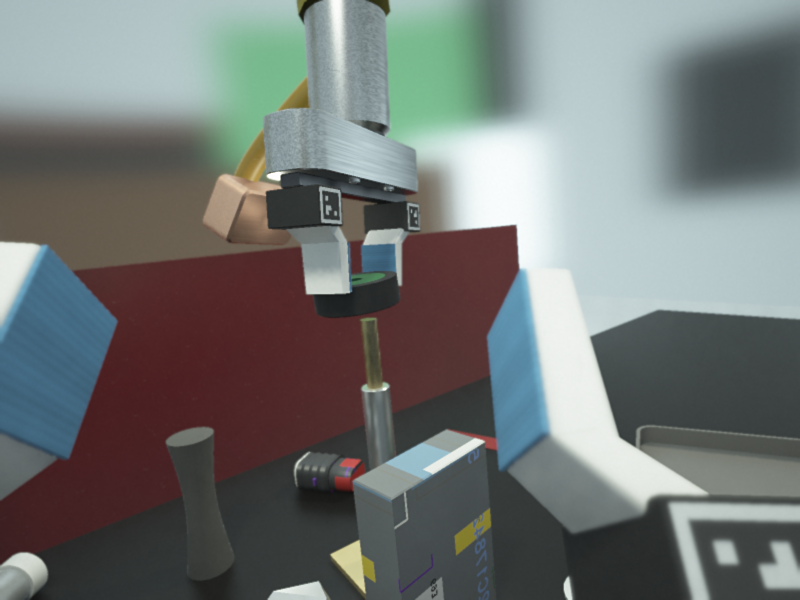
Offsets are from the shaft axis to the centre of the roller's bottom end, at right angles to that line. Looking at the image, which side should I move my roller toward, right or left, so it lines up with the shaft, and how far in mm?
Right, 4 mm

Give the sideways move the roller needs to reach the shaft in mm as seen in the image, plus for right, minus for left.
+4 mm

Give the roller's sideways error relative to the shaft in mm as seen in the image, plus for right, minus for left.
-4 mm

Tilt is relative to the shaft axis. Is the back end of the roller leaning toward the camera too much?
Yes

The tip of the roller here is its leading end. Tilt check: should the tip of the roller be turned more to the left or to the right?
left

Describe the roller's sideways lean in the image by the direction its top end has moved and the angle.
Left, 3°
